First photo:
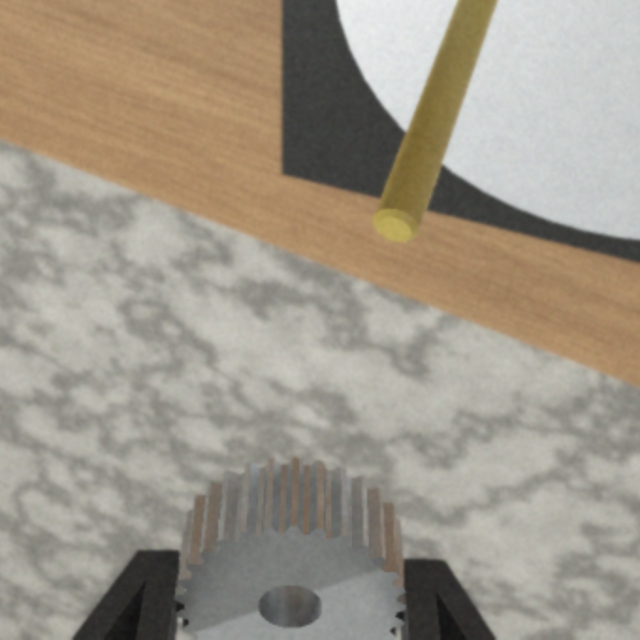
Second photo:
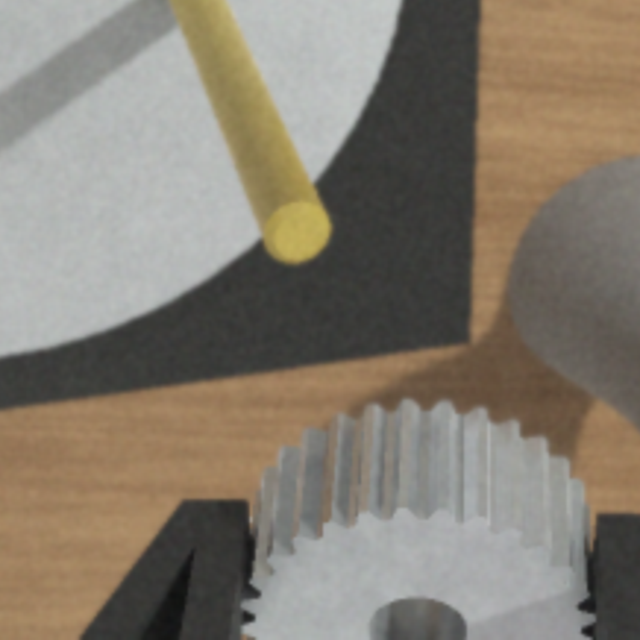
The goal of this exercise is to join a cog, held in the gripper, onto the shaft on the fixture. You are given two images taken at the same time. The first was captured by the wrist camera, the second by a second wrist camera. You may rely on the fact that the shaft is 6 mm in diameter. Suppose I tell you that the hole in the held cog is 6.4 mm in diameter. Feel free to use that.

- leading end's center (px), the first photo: [292, 536]
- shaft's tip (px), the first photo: [394, 229]
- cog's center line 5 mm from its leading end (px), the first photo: [291, 576]
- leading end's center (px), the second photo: [421, 519]
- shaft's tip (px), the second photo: [298, 236]
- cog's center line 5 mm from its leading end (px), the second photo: [419, 581]
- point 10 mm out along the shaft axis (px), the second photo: [323, 295]
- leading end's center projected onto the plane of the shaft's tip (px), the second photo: [291, 216]
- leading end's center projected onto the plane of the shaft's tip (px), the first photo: [398, 241]

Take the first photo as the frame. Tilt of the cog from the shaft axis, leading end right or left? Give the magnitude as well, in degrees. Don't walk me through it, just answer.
14° left

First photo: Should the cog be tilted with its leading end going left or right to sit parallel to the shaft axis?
right

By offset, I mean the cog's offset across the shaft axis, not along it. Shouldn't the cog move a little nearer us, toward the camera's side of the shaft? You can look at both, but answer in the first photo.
Yes

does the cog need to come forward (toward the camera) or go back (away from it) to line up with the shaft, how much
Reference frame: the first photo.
forward, 1.9 mm

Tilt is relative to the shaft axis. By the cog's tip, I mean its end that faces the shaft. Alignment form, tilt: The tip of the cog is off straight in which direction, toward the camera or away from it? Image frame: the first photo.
The tip is off straight by 16° away from the camera.

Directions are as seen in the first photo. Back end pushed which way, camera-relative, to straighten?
Away from the camera.

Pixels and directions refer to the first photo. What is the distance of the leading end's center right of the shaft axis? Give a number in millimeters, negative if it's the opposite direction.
+1.0

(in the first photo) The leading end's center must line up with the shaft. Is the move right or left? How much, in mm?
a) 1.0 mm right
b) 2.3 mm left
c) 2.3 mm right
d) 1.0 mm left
d
